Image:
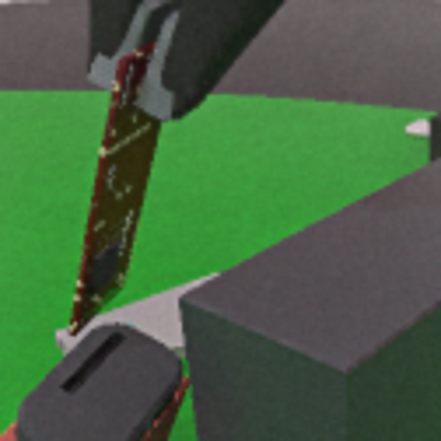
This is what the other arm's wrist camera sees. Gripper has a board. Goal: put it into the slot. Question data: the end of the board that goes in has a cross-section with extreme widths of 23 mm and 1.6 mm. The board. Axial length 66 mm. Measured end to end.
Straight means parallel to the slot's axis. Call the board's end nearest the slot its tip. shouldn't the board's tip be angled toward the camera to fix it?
no
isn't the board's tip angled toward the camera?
yes
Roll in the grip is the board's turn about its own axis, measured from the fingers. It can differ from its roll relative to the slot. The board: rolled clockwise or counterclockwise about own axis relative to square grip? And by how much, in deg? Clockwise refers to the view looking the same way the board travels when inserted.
0.2° clockwise
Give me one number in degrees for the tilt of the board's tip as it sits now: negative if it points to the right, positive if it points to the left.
-3.4°
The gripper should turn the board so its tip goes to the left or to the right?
So the tip goes to the left.
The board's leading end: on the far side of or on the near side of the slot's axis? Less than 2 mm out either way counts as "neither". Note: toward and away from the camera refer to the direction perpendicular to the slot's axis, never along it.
Far side
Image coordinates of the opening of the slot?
(94,361)
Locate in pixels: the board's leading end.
(97,310)
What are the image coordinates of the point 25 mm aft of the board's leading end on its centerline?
(114,221)
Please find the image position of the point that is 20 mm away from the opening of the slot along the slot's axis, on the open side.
(111,298)
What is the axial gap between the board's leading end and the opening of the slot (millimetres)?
10
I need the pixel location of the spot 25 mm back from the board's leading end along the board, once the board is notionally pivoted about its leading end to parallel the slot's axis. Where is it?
(120,226)
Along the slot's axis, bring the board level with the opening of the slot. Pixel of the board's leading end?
(89,339)
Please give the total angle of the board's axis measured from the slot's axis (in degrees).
4.2
